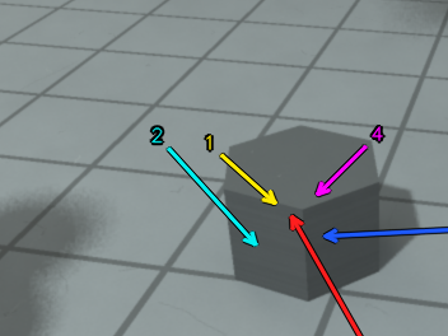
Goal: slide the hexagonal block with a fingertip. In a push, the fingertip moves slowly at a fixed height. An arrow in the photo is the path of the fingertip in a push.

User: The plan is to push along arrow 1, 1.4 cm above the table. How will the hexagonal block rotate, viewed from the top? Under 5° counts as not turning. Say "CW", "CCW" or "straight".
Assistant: CCW
